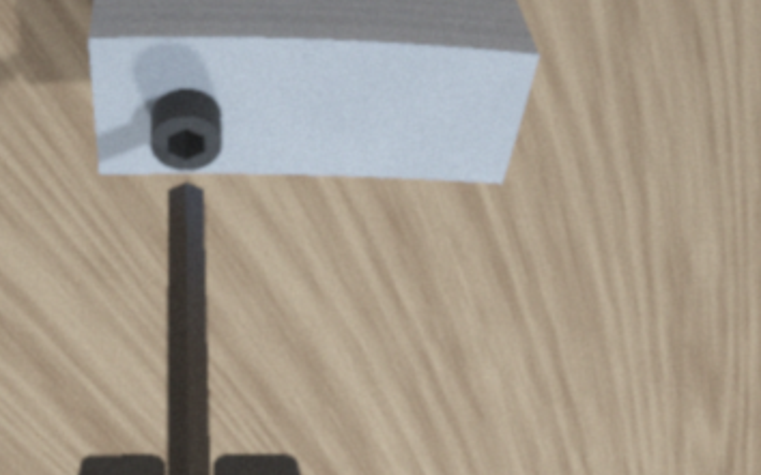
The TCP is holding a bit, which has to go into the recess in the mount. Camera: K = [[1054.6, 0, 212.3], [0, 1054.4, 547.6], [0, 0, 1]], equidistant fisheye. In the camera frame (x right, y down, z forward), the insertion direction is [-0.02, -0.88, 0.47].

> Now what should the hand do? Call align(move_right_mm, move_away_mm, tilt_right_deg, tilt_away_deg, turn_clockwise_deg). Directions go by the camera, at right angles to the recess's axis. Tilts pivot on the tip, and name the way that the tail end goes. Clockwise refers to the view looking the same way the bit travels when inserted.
align(0.0, 0.0, 0, 0, 0)
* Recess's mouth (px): (186, 144)
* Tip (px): (186, 195)
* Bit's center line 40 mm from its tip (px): (188, 421)
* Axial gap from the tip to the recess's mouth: 11.5 mm
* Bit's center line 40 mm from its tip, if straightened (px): (186, 421)
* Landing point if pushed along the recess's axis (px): (186, 144)
